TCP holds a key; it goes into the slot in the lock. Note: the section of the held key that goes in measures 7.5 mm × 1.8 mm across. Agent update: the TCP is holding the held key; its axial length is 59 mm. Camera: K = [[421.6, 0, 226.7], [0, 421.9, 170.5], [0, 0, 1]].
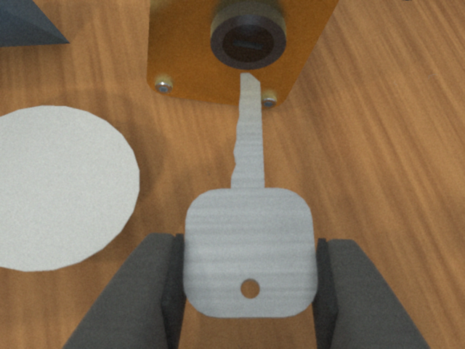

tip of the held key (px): (244, 75)
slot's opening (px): (248, 44)
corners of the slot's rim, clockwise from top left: (234, 39), (263, 44), (261, 49), (232, 45)
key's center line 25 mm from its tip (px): (247, 162)
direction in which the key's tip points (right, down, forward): [0.00, -0.91, 0.42]
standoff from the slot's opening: 7.6 mm
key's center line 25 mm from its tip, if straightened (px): (244, 160)
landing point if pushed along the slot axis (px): (245, 53)

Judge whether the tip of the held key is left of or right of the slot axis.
left

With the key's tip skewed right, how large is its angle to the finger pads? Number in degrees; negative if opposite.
-3

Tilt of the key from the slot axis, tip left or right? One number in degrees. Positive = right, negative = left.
-1

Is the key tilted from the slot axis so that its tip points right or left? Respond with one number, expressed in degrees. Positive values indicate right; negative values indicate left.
-1

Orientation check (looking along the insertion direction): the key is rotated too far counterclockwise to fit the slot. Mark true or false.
True

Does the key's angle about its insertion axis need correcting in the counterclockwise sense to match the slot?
No.

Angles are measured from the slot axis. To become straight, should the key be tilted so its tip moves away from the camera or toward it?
It should be tilted so its tip moves away from the camera.

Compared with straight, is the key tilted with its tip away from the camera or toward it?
It's tilted with its tip toward the camera.

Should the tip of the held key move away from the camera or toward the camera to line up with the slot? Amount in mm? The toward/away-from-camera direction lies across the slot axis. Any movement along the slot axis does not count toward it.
3.1 mm toward

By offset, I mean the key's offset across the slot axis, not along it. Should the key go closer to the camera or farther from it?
Closer
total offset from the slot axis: 3.2 mm
